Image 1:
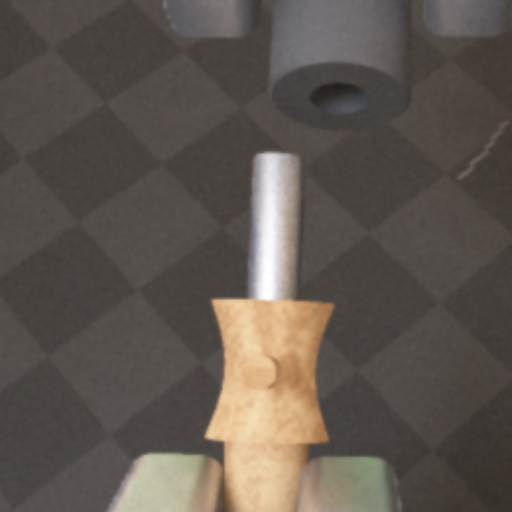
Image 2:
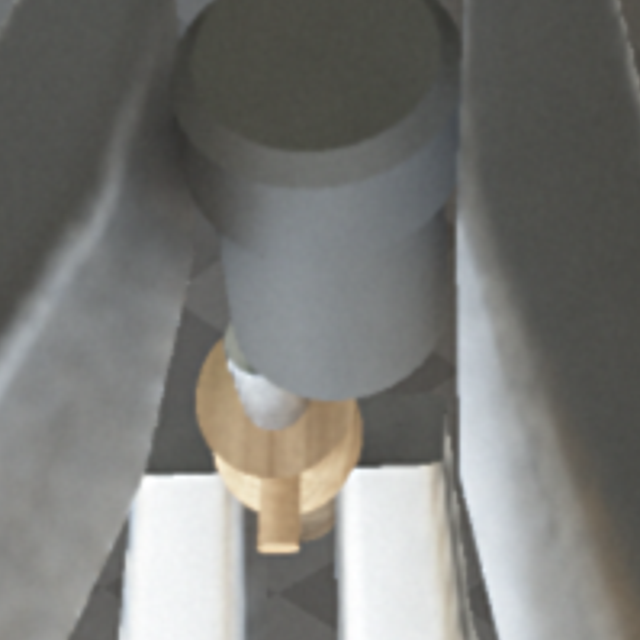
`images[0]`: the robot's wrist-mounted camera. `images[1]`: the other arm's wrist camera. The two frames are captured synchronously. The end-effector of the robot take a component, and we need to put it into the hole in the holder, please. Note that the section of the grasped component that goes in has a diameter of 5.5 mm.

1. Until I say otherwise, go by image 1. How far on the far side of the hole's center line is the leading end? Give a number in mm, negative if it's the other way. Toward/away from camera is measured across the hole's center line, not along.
2

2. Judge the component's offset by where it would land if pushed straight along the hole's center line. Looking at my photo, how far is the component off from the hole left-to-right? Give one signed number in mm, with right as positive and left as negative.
-6 mm

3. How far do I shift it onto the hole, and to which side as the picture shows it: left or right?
6 mm to the right

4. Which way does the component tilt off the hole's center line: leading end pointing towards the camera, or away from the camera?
towards
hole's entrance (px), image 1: (339, 98)
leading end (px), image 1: (280, 157)
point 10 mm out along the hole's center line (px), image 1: (336, 183)
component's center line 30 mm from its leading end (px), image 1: (266, 448)
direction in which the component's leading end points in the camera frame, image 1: [0.03, -0.99, 0.10]
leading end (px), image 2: (261, 339)
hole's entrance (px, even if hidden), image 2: (340, 304)
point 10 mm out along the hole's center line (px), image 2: (348, 385)
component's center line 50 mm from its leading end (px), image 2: (302, 489)
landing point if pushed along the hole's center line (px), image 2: (254, 287)
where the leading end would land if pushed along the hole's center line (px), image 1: (283, 105)

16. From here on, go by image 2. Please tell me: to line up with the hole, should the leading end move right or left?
right

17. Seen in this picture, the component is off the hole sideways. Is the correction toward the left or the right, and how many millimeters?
Toward the right, 6 mm

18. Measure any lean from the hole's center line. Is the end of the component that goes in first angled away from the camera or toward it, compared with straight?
toward

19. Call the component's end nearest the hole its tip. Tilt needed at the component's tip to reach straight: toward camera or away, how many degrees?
Away, 18°
